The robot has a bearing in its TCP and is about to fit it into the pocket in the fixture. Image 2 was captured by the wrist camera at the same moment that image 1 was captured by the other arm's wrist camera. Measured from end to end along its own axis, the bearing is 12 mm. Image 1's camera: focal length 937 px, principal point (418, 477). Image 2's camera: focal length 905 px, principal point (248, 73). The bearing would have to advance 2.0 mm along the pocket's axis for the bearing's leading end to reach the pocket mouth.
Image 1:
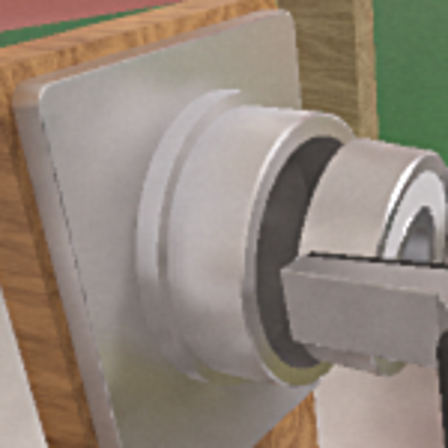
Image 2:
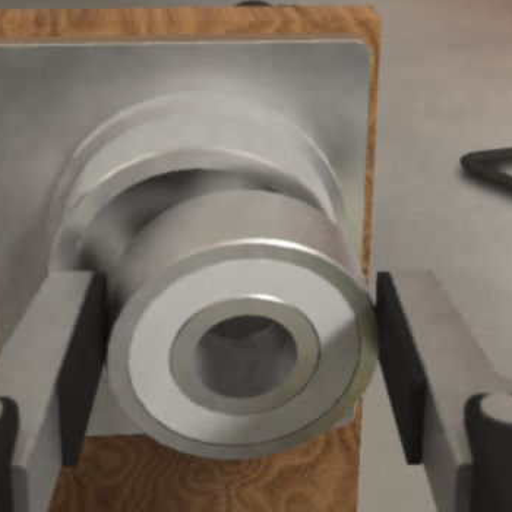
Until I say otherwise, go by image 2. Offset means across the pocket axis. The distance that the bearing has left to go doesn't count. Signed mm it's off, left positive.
-5.1 mm

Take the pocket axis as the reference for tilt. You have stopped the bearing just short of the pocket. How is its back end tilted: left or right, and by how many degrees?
Right, 3°

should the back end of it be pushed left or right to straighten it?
left

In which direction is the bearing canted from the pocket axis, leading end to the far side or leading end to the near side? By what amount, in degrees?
Near side, 5°

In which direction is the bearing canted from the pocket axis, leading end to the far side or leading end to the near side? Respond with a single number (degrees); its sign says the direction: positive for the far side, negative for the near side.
-5

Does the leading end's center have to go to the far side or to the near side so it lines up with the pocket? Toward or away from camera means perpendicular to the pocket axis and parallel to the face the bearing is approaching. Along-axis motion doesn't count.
Near side

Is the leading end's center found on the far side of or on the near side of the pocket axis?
Far side
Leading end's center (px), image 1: (345, 253)
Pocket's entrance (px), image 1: (318, 256)
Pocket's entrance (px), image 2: (198, 285)
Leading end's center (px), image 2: (236, 299)
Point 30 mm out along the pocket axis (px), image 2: (198, 435)
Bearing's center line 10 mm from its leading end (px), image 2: (244, 349)
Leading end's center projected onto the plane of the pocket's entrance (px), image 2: (236, 291)
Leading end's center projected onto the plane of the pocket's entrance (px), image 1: (334, 251)
